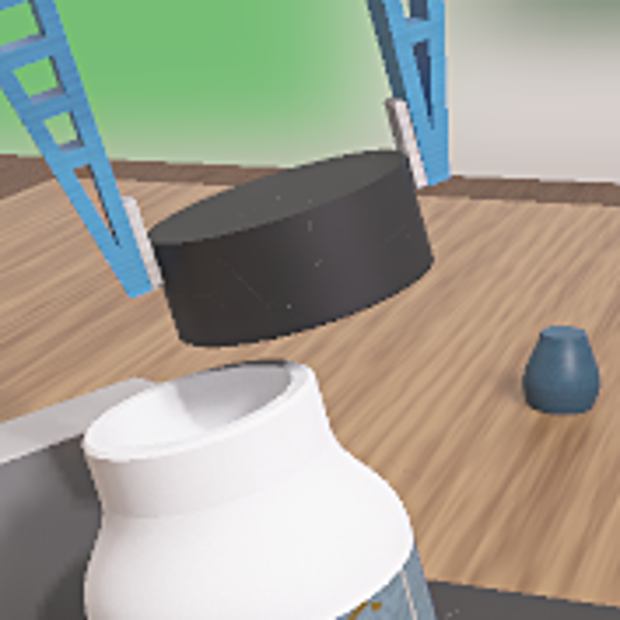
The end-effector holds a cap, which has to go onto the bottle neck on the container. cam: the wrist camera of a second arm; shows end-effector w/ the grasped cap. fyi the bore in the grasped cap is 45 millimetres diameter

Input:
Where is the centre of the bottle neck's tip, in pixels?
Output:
(196, 403)
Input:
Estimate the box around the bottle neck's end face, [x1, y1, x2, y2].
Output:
[86, 359, 308, 452]
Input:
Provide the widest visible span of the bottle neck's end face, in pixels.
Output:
233
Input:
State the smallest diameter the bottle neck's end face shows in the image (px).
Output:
66
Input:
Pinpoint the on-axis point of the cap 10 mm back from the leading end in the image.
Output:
(289, 245)
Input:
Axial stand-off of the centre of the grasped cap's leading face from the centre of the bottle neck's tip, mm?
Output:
9.1 mm
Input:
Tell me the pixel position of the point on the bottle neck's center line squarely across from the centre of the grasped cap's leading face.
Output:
(181, 356)
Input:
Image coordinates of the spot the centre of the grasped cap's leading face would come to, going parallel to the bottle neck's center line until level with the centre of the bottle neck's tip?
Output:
(317, 341)
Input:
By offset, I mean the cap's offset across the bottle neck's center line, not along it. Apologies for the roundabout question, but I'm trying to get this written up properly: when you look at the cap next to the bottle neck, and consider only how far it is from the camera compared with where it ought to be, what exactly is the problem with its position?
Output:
It's too far from the camera
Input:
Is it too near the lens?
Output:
No
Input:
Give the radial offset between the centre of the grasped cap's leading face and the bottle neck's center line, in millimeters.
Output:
29.9
